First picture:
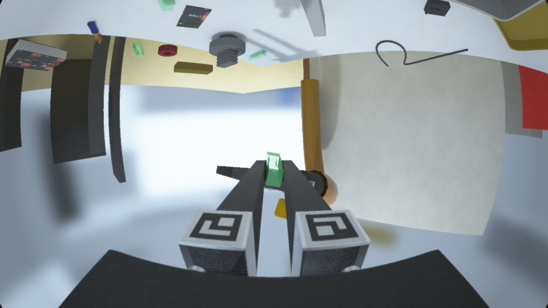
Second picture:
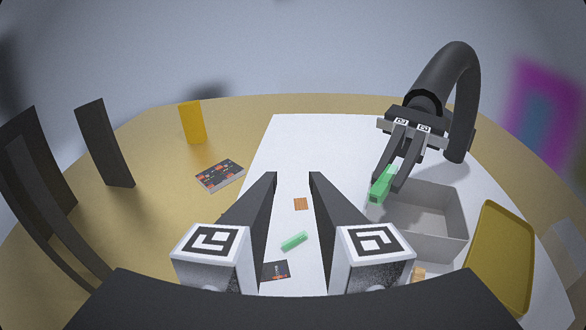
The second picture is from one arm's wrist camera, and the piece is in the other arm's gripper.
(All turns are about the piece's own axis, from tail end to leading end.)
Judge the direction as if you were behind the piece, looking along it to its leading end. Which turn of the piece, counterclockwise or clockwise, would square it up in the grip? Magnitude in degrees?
11° counterclockwise
